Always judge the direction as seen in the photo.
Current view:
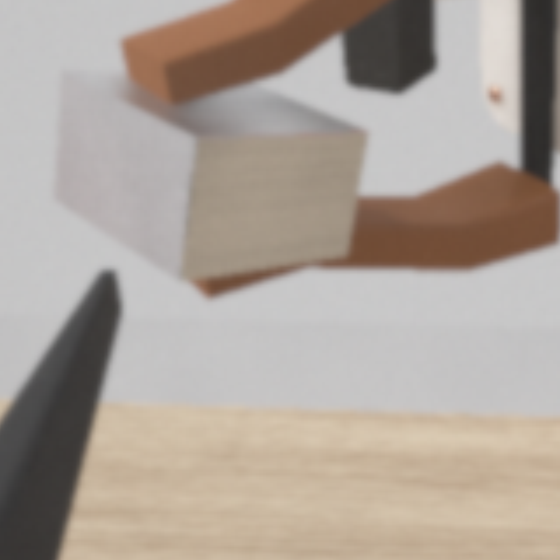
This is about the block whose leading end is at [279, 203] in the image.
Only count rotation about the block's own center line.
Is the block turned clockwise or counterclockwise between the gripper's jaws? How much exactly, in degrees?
18 deg clockwise
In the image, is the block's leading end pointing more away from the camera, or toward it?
Toward
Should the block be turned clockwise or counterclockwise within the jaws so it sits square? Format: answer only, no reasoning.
Counterclockwise
